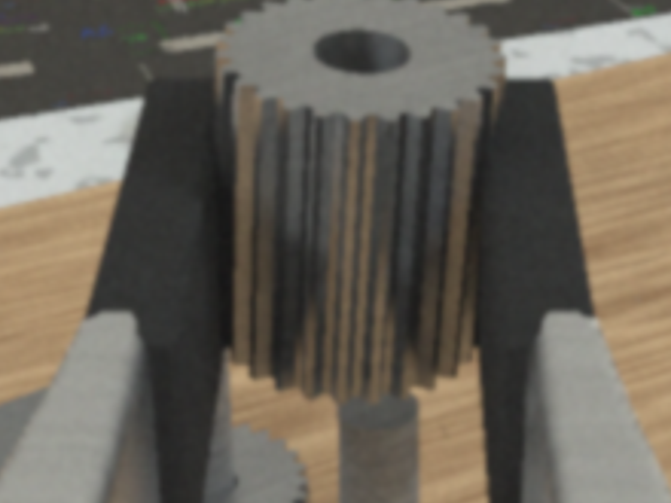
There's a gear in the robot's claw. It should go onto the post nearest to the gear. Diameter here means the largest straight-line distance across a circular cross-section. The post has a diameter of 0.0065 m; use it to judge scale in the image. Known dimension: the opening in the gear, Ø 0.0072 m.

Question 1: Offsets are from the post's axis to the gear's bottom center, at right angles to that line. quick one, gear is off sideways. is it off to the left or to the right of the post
to the left

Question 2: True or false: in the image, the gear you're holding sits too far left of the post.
True

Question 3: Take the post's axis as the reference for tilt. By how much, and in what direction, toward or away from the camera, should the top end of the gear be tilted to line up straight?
2.1° away from the camera

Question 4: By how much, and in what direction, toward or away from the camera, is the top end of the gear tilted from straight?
2.1° toward the camera

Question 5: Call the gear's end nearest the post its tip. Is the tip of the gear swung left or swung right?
It's swung left.

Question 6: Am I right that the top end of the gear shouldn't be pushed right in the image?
Yes

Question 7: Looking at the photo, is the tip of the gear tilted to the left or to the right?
To the left.
